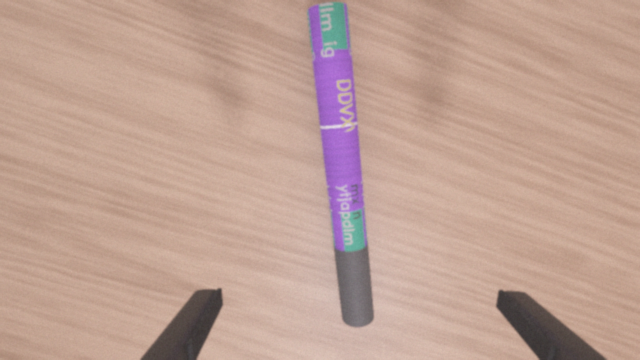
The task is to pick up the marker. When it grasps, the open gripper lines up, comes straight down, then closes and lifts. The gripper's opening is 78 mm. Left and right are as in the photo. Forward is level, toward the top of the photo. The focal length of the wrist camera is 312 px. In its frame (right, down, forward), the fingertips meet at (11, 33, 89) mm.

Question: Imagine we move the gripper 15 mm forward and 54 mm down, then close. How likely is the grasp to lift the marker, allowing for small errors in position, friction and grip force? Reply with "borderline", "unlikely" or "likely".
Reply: borderline
